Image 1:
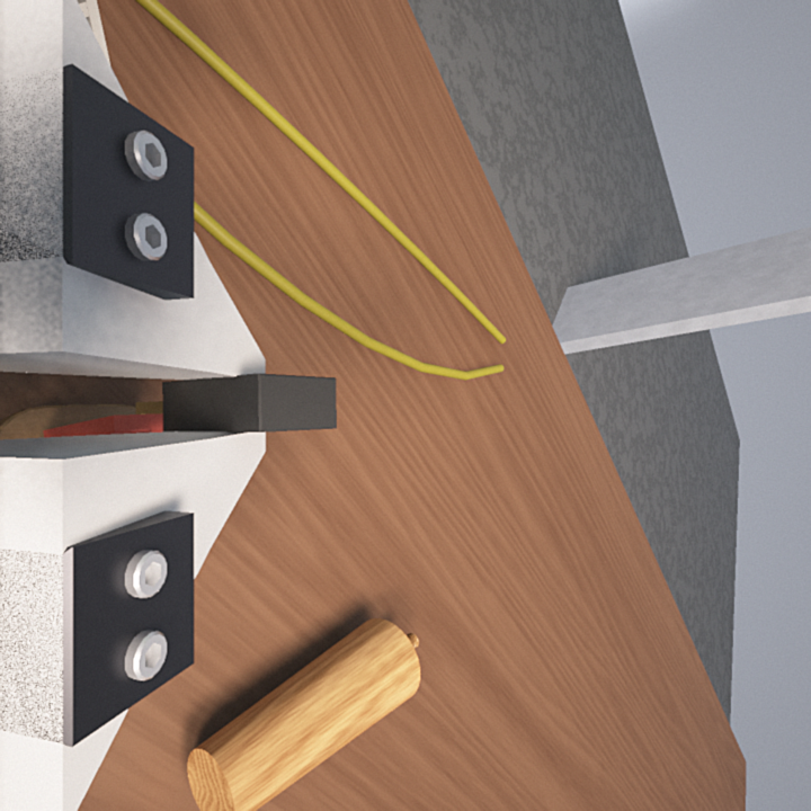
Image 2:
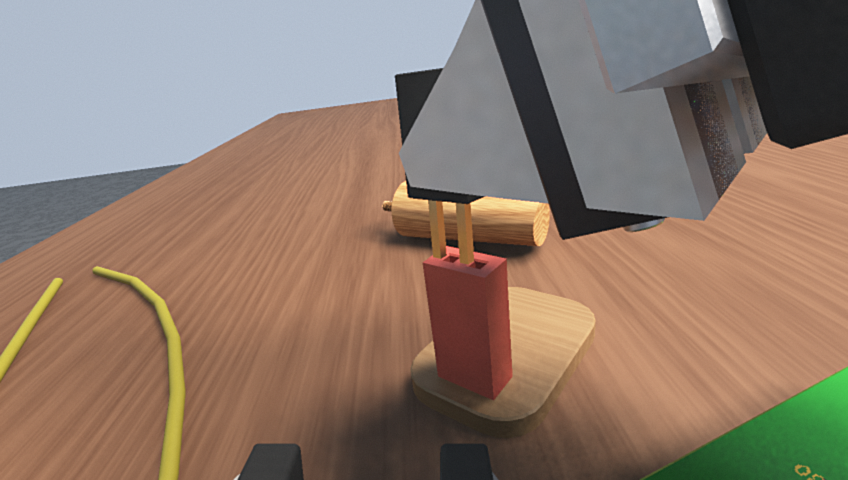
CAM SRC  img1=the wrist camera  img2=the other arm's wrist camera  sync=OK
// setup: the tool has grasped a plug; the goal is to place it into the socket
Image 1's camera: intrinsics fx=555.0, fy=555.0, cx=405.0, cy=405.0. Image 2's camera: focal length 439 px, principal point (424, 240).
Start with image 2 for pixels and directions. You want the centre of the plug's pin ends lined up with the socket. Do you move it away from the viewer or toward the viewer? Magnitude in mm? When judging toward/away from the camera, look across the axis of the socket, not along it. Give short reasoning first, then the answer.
Image 2: tip at (453, 259), socket at (463, 260)
Image 1: tip at (160, 408), socket at (160, 438)
Let g be the gap along the axis, d the offset away from image 2's camera, and s the offset to the right in image 2
s ≈ -2.6 mm
In image 2 it looks 0.6 mm out along the axis: 0.89 g + 0.45 d + 0.01 s = 0.6
In image 1 it looks -6.3 mm across the axis (down is positive): 0.84 d + 0.54 s = -6.3
Solving: g = 3.7 mm, d = -5.8 mm
Final answer: 5.8 mm away

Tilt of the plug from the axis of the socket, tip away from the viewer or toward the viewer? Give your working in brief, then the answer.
Tip at (453, 259)
30 mm back along its center line: (443, 131)
If it were straight, that would be at (439, 133)
The difference has a component of 2.2 px away from the viewer
At about 0.84 px/mm, that's 2.2 / 0.84 = 2.6 mm
Its tail end leans asin(2.6 / 30) = 5° that way, so its tip points toward the viewer
Final answer: toward

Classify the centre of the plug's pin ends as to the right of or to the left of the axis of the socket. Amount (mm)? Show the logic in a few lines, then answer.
Tip at (453, 259), socket at (463, 260)
Gap along the axis ≈ 3.6 mm
Pushed straight in, it lands at (454, 272)
Its miss has a component of 10.3 px to the left
Scale that way ≈ 4.02 px/mm
Offset = 10.3 / 4.02 = 2.6 mm
Final answer: 2.6 mm left

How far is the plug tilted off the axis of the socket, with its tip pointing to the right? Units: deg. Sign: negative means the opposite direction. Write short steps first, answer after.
Tip at (453, 259)
30 mm back along its center line: (443, 131)
If it were straight, that would be at (439, 133)
The difference has a component of 3.5 px to the right
At about 4.65 px/mm, that's 3.5 / 4.65 = 0.8 mm
Its tail end leans asin(0.8 / 30) = 2° that way, so its tip points to the left
Final answer: -2
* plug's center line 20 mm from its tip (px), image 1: (218, 406)
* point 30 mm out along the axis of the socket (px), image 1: (244, 426)
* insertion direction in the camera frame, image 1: [-0.78, 0.11, 0.62]
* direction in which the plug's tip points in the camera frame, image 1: [-0.80, 0.02, 0.59]
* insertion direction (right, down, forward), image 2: [0.12, 0.91, 0.40]
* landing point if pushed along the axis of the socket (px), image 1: (151, 410)

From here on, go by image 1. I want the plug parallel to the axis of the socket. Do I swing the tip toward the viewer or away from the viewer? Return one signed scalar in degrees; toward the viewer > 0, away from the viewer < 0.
-1

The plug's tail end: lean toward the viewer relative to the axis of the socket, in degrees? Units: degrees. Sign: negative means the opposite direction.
-1
